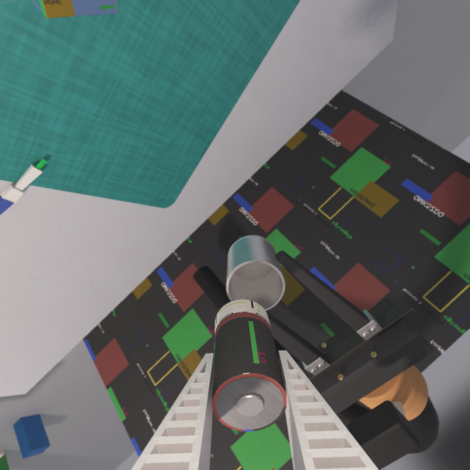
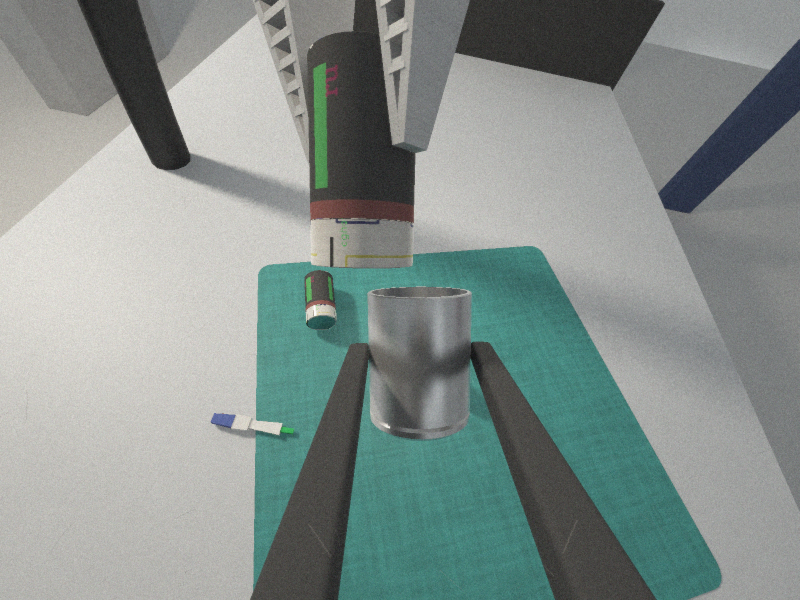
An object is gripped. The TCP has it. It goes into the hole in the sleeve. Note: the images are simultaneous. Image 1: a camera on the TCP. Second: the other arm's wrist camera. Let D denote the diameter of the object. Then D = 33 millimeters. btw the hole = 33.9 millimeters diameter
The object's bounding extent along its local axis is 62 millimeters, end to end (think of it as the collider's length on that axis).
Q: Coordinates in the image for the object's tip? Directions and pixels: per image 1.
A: [241, 322]
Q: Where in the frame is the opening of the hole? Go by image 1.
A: [255, 287]
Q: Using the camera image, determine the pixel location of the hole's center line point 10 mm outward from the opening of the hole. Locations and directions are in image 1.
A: [256, 295]
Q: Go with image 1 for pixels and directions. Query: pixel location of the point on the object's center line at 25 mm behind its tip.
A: [244, 349]
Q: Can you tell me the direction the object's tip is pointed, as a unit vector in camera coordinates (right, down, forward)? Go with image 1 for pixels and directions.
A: [-0.04, -0.33, 0.94]
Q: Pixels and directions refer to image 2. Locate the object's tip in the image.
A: [362, 265]
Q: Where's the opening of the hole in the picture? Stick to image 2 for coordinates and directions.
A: [419, 291]
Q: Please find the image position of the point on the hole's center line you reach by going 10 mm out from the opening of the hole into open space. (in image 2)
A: [419, 263]
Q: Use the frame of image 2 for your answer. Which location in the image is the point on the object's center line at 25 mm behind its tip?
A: [362, 186]
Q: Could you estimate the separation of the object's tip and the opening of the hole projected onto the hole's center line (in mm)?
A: 10
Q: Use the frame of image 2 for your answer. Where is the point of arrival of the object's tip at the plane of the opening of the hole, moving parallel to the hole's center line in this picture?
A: [363, 294]
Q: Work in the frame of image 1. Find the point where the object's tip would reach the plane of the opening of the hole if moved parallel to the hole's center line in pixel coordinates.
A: [241, 313]
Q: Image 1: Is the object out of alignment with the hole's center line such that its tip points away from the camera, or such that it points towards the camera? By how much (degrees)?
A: 0°
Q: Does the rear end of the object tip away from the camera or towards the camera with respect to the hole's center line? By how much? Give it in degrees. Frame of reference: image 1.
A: 0°
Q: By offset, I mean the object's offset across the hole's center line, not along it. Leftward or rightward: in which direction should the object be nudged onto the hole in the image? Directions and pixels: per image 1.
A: Rightward
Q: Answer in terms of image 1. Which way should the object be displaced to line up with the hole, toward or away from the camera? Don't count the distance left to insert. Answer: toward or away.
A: toward
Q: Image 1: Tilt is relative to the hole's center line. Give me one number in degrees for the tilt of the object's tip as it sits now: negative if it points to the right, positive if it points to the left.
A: +2°
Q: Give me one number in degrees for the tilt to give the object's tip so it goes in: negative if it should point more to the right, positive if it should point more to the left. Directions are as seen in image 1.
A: -2°
